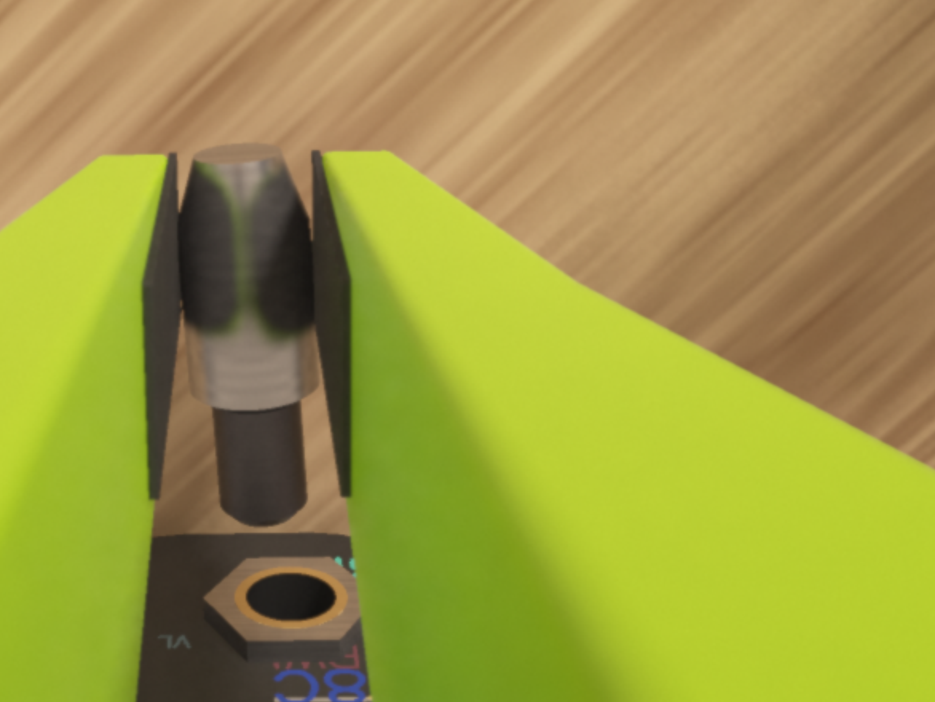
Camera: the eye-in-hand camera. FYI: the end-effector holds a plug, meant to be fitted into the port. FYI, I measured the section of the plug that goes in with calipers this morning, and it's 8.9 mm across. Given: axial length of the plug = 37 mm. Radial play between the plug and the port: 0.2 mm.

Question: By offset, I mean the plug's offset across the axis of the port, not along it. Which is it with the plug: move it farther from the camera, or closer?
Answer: Move it farther from the camera, 1 mm.
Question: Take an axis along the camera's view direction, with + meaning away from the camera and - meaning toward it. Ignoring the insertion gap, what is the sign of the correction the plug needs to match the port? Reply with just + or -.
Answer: +
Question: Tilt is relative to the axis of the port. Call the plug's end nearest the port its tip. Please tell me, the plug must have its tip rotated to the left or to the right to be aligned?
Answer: To the left.
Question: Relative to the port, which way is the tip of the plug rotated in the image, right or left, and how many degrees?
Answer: Right, 3 degrees
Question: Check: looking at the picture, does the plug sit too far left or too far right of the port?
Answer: Too far left
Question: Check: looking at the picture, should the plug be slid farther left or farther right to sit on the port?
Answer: Farther right
